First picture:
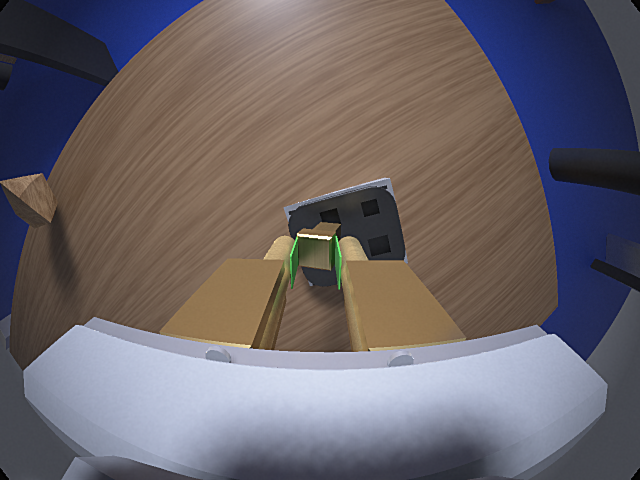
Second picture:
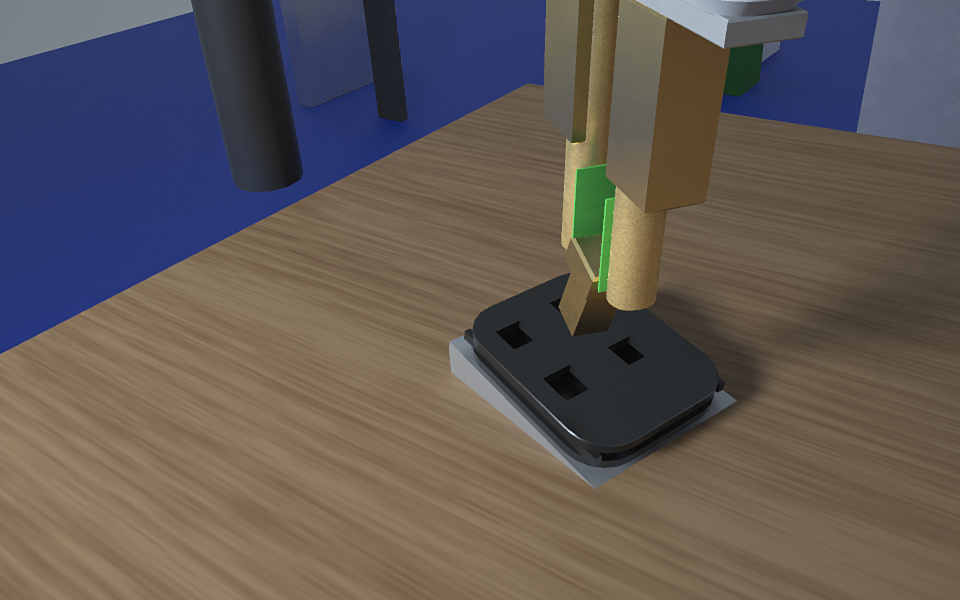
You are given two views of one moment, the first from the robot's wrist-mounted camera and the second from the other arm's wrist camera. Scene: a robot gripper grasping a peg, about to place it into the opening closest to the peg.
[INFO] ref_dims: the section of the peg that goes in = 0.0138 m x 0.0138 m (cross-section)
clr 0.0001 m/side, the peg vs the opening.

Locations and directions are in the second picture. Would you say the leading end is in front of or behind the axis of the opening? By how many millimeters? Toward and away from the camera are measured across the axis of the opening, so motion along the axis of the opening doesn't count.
3.4 mm behind
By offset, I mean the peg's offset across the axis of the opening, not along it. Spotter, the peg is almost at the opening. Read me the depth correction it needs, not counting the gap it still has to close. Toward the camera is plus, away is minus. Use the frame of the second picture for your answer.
+3.4 mm
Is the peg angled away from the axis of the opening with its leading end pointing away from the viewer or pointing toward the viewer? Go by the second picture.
Away
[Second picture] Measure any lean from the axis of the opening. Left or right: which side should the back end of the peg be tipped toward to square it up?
Left
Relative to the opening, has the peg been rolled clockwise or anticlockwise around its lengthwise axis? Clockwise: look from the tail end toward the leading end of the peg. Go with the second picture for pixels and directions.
Clockwise
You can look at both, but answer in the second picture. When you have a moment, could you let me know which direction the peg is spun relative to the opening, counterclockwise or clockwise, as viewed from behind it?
Clockwise
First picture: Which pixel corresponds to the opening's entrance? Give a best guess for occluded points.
[330, 218]
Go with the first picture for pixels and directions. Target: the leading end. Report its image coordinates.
[330, 232]
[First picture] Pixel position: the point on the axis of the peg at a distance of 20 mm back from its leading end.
[321, 243]
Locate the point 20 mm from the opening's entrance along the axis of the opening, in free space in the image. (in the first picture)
[328, 225]
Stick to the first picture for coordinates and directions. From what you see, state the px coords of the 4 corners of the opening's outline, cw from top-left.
[319, 212], [336, 207], [341, 225], [324, 229]
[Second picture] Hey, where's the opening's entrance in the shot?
[568, 382]
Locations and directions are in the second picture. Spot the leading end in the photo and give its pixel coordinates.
[582, 320]
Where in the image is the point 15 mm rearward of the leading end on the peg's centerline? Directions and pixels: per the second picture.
[592, 293]
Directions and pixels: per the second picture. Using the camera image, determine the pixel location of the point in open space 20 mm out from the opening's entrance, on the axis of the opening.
[574, 344]
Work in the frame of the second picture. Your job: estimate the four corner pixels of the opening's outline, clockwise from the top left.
[542, 378], [570, 364], [594, 385], [566, 401]
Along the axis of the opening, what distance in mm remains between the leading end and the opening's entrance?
29.1 mm
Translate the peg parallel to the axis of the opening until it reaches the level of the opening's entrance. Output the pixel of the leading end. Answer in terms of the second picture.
[573, 376]
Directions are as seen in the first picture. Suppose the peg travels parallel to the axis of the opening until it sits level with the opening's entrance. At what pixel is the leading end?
[333, 222]
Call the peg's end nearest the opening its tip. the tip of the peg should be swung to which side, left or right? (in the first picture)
left
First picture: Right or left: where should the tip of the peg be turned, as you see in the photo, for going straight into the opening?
left
